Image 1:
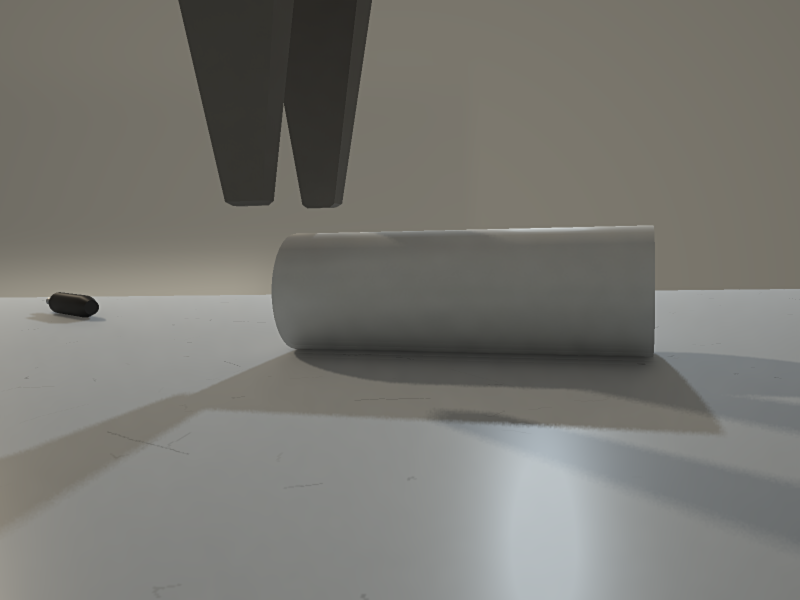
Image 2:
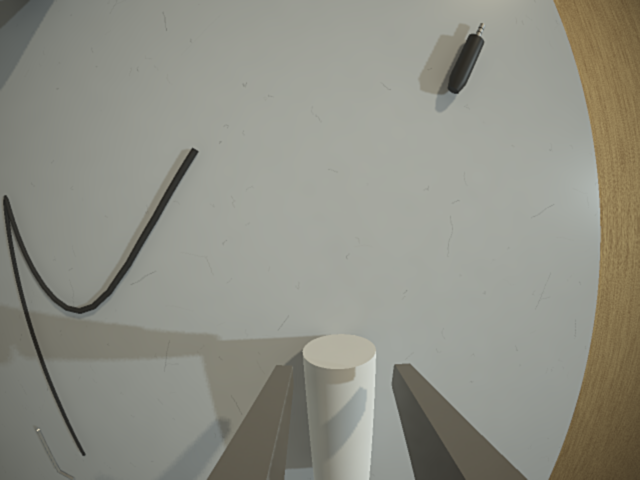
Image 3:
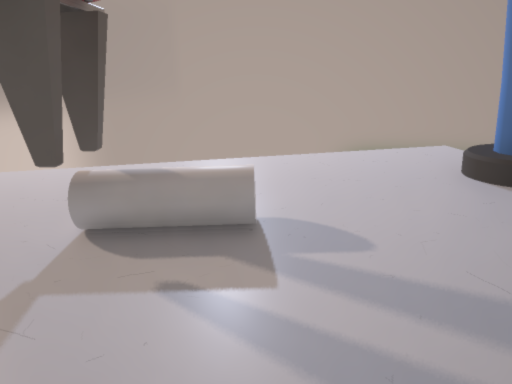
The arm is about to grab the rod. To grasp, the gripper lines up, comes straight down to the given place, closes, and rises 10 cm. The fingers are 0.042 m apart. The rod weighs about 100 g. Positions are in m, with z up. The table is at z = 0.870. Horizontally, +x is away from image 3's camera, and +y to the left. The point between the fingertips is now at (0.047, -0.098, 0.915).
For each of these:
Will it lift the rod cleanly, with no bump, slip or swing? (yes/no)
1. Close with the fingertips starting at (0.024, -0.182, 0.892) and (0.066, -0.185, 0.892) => yes
